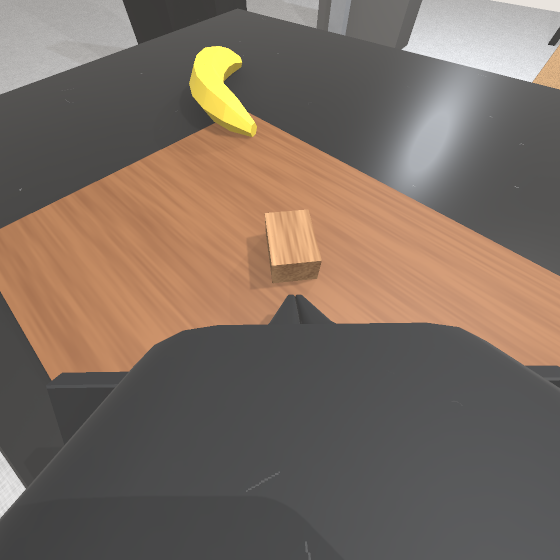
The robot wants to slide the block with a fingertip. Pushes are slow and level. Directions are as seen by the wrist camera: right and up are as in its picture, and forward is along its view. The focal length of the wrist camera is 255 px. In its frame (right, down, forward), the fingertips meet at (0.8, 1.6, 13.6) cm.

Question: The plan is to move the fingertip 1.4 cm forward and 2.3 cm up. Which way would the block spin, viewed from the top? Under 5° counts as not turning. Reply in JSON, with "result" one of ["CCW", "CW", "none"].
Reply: {"result": "none"}

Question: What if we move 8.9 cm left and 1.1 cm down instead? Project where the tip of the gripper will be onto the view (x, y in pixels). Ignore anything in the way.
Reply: (128, 330)
